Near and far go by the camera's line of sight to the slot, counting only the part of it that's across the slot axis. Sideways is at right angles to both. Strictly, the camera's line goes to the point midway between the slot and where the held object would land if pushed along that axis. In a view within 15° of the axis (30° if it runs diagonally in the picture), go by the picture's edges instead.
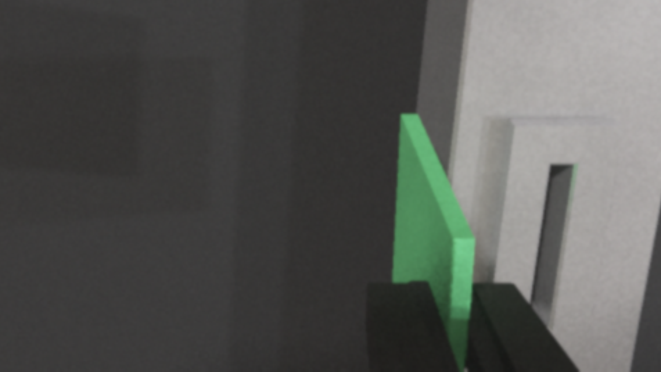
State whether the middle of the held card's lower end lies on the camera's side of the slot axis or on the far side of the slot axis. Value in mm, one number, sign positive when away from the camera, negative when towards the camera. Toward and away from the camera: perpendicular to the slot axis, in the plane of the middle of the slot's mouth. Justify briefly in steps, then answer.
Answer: Leading end at [404, 200], slot at [550, 249]
Gap along the axis ≈ 2.4 mm
Pushed straight in, it lands at [400, 191]
Its miss has a component of 123.2 px towards the camera
Scale that way ≈ 6.46 px/mm
Offset = 123.2 / 6.46 = 19.1 mm
=> -19.1
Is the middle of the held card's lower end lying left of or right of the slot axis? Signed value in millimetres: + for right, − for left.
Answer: -13.3
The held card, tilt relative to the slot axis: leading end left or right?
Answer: right
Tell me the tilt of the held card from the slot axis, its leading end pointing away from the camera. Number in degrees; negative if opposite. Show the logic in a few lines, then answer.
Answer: Leading end at [404, 200]
30 mm back along its center line: [452, 335]
If it were straight, that would be at [473, 343]
The difference has a component of 16.8 px towards the camera
At about 8.12 px/mm, that's 16.8 / 8.12 = 2.1 mm
Its back end leans asin(2.1 / 30) = 4° that way, so its leading end points away from the camera
=> 4
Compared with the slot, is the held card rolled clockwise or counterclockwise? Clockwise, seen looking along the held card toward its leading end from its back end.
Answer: counterclockwise
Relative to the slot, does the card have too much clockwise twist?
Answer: No.
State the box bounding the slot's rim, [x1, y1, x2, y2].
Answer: [527, 165, 575, 329]
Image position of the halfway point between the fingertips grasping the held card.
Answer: [437, 296]
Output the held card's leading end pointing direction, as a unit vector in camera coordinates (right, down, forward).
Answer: [0.00, -0.28, 0.96]
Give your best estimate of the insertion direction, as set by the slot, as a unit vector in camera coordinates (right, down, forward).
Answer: [-0.07, -0.31, 0.95]
